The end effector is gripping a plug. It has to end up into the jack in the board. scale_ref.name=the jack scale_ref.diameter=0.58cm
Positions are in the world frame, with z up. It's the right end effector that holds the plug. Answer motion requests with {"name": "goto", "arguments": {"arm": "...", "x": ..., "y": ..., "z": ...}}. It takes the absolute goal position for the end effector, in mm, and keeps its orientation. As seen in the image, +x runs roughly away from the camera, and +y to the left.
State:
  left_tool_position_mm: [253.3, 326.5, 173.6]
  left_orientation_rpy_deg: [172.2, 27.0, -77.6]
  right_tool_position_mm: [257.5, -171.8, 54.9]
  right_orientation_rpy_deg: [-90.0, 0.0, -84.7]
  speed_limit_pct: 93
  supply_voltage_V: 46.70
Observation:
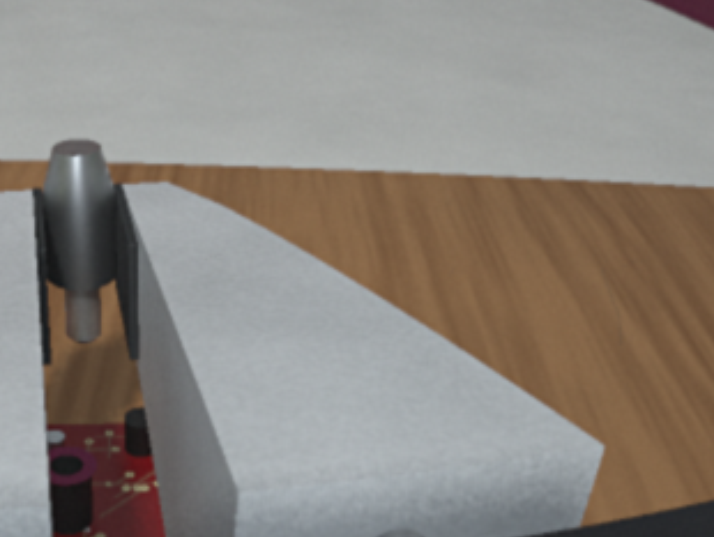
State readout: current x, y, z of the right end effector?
[257.5, -171.8, 54.9]
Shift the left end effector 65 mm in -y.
{"name": "goto", "arguments": {"arm": "left", "x": 253.3, "y": 261.5, "z": 173.6}}
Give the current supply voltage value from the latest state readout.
46.70 V
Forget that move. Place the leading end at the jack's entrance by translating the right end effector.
{"name": "goto", "arguments": {"arm": "right", "x": 257.2, "y": -168.2, "z": 29.8}}
